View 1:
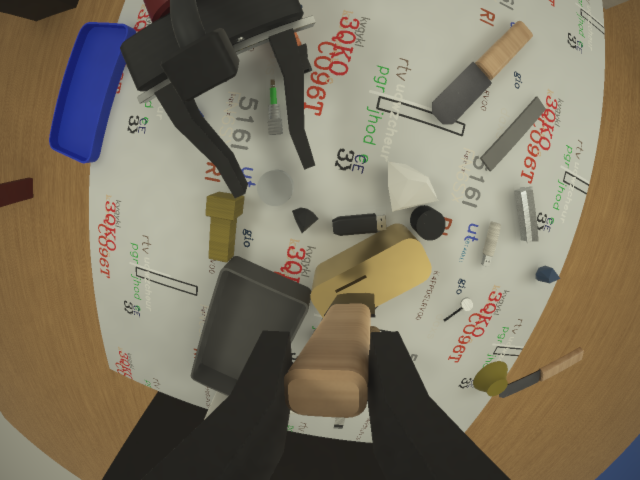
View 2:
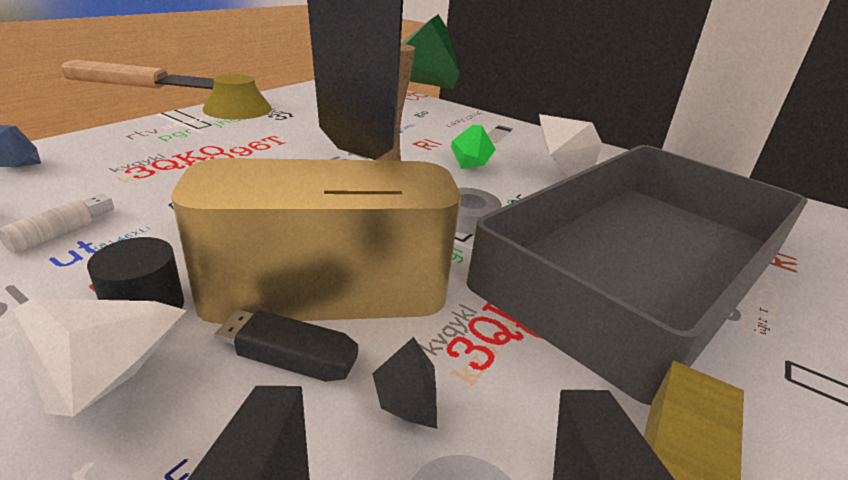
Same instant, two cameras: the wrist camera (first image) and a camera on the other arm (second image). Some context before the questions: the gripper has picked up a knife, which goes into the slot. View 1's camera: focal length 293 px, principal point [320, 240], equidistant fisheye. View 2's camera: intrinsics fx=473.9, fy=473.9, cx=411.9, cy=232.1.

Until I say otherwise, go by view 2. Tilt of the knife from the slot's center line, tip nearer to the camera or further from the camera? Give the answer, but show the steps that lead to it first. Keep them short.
If it were straight, the knife would be seen about 68° from end-on
It's seen about 49° from end-on
Its rear end leans 68 - 49 = 19° nearer to the camera, so its tip points further from the camera
So: Further
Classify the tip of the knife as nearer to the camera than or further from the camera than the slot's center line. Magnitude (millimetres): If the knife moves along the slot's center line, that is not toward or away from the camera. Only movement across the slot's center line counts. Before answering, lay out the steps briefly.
View 2: tip at [357, 153], slot at [363, 192]
View 1: tip at [356, 293], slot at [350, 284]
Let g be the gap along the axis, d the offset away from view 2's camera, and s the offset to the right in view 2
s ≈ -2.7 mm
In view 2 it looks 13.7 mm out along the axis: 0.89 g + 0.45 d = 13.7
In view 1 it looks 7.8 mm out along the axis: 0.43 g + 0.85 d + 0.31 s = 7.8
Solving: g = 13.8 mm, d = 3.2 mm
So: 3.2 mm further
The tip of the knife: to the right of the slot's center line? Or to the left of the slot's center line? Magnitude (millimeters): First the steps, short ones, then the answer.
Tip at [357, 153], slot at [363, 192]
Gap along the axis ≈ 13.8 mm
Pushed straight in, it lands at [356, 188]
Its miss has a component of 7.2 px to the left
Scale that way ≈ 2.71 px/mm
Offset = 7.2 / 2.71 = 2.7 mm
So: 2.7 mm left
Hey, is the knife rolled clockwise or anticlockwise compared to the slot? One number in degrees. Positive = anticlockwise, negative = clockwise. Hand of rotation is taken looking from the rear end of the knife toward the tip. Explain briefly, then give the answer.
Across its tip, its midline runs from [338, 148] to [375, 159]
Matched to the slot, that would run from [336, 154] to [377, 153]
So it's rolled about 27° clockwise
So: -27
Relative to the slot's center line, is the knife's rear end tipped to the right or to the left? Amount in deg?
1° left
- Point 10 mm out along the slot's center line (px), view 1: [351, 289]
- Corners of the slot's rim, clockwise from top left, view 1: [334, 290], [365, 274], [367, 277], [336, 293]
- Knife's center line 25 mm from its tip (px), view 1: [354, 299]
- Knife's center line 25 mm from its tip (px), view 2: [355, 93]
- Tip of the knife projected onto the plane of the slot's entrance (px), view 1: [355, 285]
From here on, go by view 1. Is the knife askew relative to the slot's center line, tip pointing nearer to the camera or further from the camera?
Further
